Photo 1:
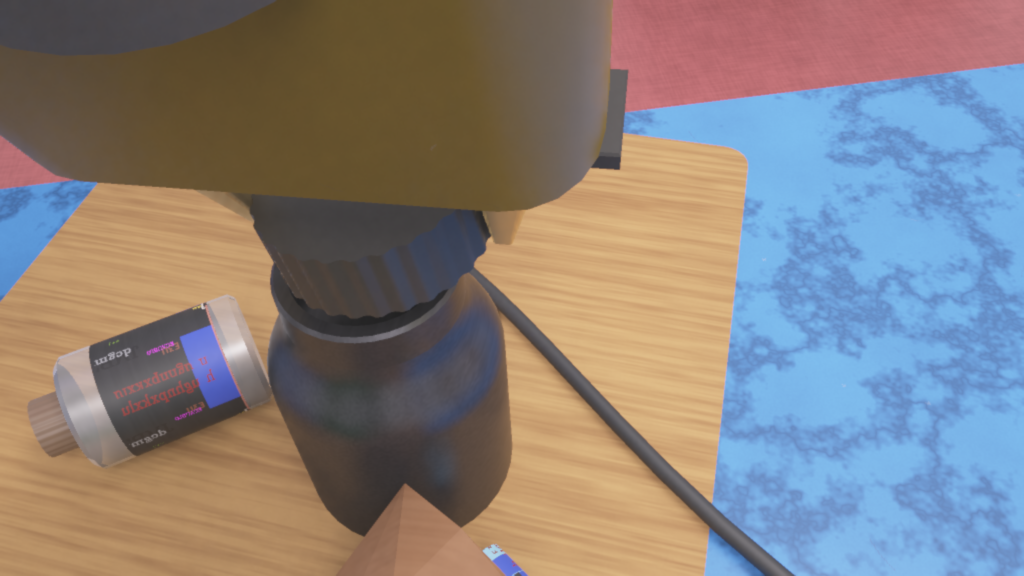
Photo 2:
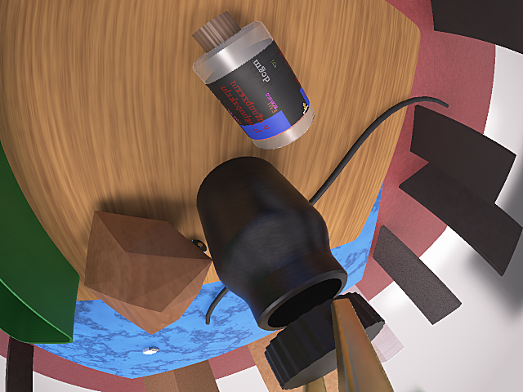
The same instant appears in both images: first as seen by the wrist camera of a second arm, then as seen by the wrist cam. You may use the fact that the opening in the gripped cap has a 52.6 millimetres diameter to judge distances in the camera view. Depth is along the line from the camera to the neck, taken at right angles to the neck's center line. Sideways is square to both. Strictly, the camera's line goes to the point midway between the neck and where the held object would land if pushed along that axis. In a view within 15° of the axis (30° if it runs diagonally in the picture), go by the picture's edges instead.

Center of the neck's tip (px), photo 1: [366, 263]
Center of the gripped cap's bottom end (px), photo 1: [387, 231]
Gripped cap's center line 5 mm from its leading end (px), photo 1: [381, 217]
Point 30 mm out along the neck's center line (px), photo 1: [345, 179]
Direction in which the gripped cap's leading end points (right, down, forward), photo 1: [0.18, 0.65, 0.74]
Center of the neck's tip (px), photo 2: [306, 305]
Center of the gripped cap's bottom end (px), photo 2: [316, 331]
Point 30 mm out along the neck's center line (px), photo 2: [338, 355]
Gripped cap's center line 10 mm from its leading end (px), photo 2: [327, 346]
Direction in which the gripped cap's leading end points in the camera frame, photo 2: [-0.38, -0.41, 0.83]
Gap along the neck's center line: 12.7 mm
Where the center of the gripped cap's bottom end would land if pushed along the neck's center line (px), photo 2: [304, 311]
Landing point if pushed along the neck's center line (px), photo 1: [394, 265]
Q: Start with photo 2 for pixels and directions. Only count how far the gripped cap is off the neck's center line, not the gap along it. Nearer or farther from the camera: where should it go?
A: nearer
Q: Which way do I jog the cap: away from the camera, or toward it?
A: toward
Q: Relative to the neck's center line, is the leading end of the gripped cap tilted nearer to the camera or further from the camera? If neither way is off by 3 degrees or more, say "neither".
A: Further
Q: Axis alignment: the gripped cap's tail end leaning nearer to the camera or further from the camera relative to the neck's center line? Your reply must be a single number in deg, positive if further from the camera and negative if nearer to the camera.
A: -8
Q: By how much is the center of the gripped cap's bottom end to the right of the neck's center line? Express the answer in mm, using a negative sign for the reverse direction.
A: -2.5
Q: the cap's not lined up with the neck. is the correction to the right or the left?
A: to the right
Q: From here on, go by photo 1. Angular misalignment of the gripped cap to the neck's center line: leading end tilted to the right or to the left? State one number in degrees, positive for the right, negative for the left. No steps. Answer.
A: 8
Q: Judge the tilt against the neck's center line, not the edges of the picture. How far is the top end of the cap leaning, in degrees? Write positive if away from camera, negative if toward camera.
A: +3°
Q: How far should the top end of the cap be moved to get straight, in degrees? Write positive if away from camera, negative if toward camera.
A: -3°
